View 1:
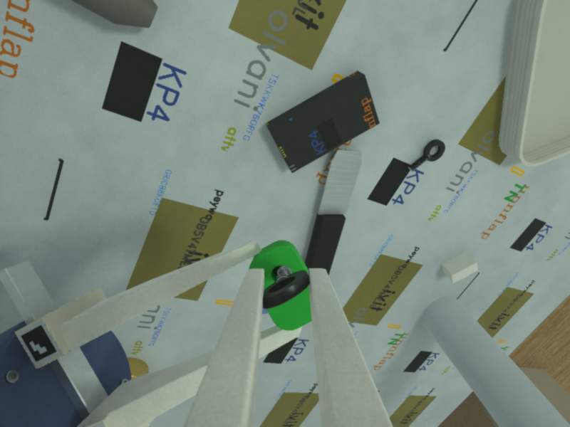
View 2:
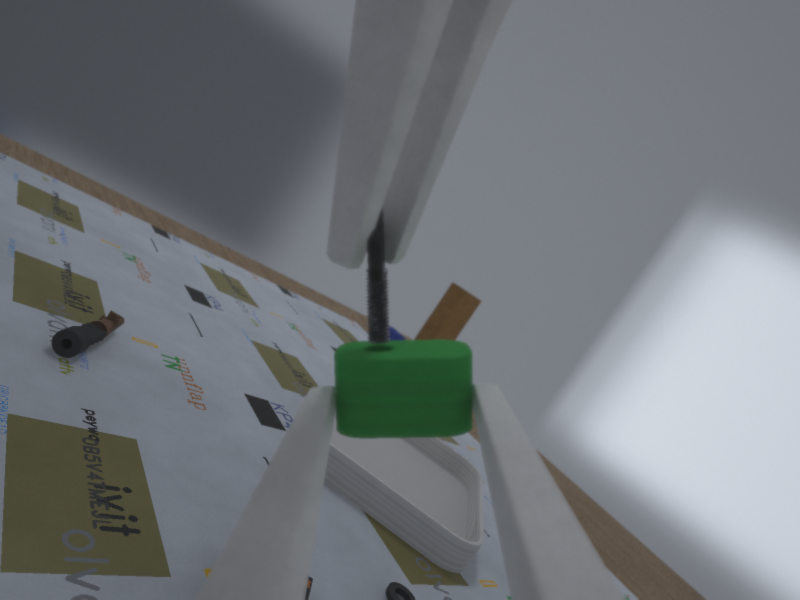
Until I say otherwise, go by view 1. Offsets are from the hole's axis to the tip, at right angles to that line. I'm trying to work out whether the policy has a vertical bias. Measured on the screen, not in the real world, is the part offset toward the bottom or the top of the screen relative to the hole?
Top

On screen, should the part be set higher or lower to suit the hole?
lower

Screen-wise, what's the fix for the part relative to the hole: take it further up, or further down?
Take it further down on the screen.

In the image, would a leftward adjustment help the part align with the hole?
Yes

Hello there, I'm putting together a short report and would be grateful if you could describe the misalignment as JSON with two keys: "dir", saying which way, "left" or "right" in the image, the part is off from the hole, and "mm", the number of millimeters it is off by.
{"dir": "right", "mm": 1.5}

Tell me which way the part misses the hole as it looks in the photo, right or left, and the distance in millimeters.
Right, 1.5 millimeters
